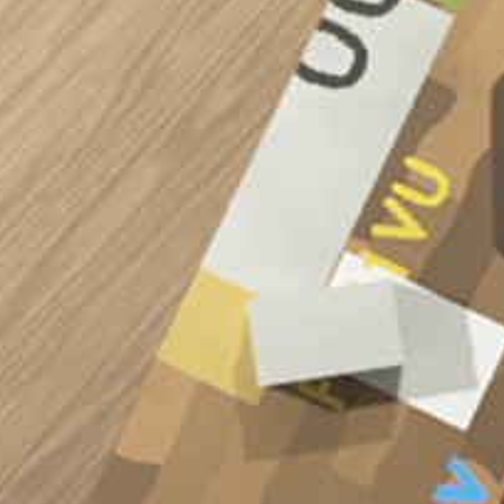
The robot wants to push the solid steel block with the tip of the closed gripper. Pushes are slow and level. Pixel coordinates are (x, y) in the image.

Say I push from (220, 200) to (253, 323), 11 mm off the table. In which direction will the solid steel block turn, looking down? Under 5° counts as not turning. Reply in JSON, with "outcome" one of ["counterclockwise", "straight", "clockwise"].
{"outcome": "counterclockwise"}
